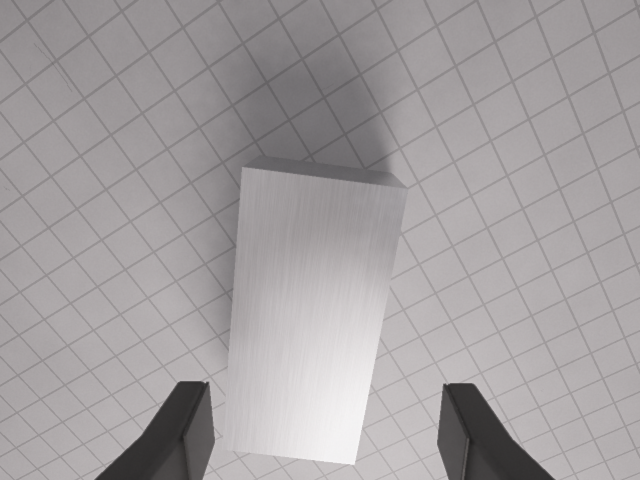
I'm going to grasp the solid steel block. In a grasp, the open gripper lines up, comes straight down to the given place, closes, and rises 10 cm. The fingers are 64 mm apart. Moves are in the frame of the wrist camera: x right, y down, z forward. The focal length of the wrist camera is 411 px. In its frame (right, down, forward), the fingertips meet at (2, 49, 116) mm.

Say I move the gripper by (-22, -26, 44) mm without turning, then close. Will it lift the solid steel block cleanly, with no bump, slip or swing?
No

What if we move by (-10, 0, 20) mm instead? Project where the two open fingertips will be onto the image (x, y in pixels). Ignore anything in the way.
(198, 387) and (391, 388)
